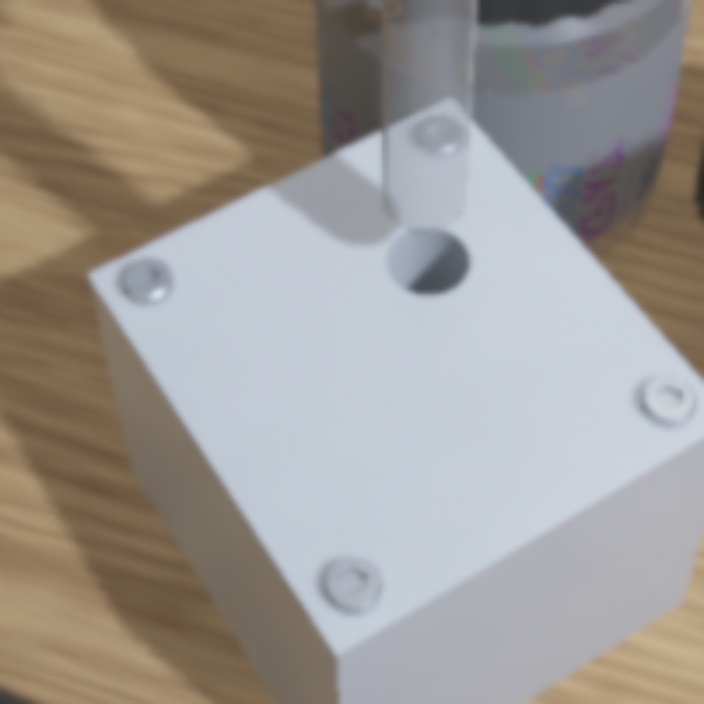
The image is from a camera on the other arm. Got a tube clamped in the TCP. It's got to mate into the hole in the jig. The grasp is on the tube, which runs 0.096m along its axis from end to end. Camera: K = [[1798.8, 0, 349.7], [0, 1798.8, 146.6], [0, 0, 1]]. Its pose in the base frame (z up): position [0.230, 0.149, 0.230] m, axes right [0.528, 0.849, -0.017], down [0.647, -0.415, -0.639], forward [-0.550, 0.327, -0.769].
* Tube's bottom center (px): [423, 204]
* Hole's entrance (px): [428, 261]
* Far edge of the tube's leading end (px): [424, 175]
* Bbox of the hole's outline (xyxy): [385, 227, 470, 296]
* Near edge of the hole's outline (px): [427, 296]
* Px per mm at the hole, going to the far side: 6.5
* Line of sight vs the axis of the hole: 36.1 deg
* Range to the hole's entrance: 22.5 cm
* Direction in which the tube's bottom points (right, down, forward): [0.02, 0.64, 0.77]
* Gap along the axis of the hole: 11.5 mm
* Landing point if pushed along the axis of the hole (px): [422, 261]
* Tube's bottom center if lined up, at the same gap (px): [429, 204]
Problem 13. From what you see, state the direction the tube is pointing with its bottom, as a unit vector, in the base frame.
[0.00, 0.00, -1.00]
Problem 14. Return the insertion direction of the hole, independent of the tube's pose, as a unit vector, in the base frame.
[0.00, 0.00, -1.00]
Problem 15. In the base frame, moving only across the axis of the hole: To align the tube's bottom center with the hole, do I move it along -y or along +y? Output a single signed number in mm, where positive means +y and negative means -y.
+0.6
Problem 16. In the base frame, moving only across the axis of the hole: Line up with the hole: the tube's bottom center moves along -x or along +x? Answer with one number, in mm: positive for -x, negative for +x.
-0.4
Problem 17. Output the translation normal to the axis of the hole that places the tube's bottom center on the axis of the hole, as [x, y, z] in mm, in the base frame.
[0.4, 0.6, 0.0]
